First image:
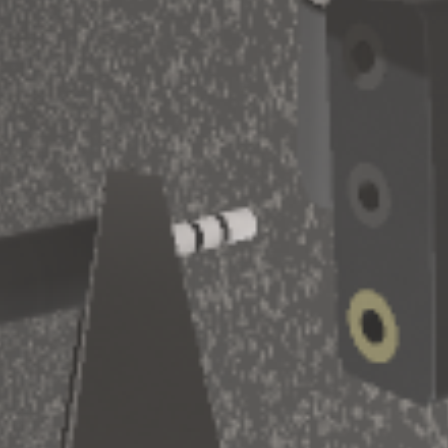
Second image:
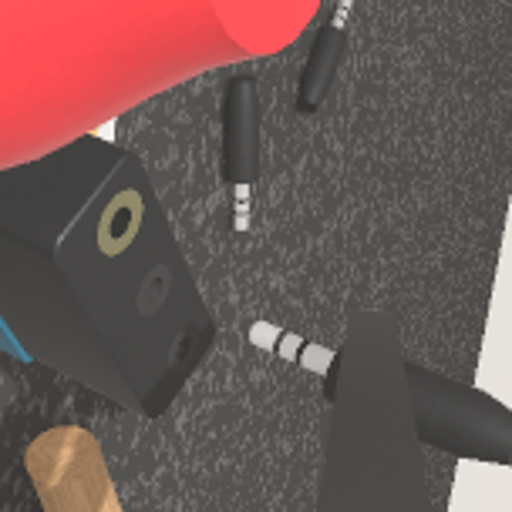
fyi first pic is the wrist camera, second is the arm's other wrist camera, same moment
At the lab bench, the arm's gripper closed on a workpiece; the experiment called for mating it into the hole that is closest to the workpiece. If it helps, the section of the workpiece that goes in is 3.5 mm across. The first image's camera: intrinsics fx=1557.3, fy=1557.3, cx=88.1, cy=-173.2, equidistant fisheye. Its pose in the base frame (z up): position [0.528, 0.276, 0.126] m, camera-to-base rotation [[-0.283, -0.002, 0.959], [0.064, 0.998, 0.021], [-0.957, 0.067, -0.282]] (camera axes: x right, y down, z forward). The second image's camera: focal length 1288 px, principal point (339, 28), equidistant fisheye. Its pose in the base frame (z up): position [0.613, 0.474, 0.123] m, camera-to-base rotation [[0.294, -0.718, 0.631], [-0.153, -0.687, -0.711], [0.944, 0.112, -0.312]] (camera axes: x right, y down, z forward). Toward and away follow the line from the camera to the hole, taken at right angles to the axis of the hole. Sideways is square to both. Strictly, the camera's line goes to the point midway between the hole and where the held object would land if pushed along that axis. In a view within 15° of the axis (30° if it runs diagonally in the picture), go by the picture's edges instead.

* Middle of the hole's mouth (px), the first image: (369, 194)
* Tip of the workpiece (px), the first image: (251, 221)
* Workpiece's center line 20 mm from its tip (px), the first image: (99, 258)
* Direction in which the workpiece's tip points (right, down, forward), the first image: [0.87, -0.07, 0.49]
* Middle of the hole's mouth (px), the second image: (153, 290)
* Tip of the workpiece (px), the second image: (254, 330)
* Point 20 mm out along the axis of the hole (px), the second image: (271, 342)
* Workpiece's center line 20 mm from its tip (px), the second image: (380, 386)
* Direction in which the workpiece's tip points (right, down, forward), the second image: [-0.85, -0.27, 0.45]
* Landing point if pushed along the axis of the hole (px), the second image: (156, 286)
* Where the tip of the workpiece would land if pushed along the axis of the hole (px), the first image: (365, 193)
